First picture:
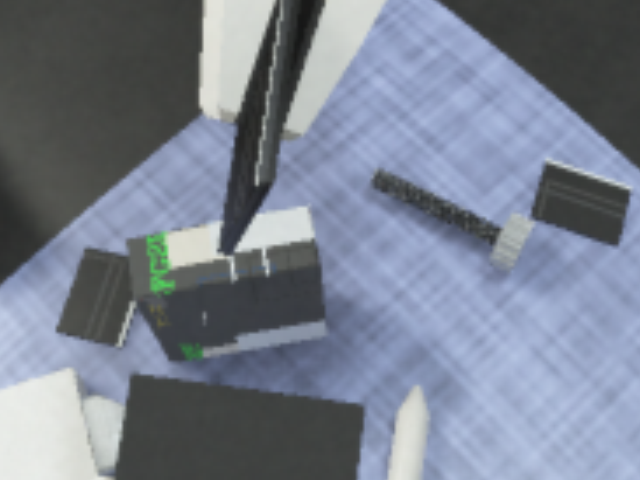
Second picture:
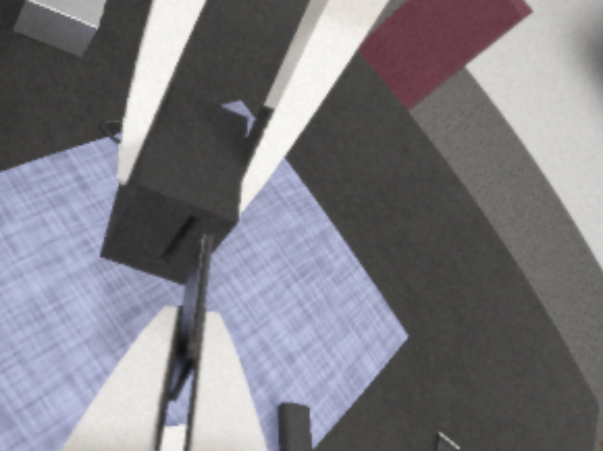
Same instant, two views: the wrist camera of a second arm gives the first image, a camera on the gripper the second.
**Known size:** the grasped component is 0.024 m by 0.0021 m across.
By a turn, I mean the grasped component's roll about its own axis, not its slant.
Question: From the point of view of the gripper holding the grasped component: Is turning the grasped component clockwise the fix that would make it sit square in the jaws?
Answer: No
